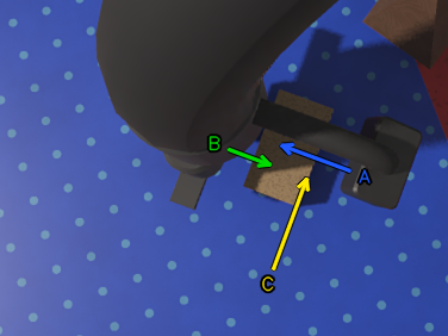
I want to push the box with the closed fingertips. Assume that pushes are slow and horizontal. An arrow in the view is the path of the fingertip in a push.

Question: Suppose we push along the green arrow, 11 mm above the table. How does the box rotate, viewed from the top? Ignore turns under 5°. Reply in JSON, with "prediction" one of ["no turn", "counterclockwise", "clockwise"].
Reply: {"prediction": "counterclockwise"}
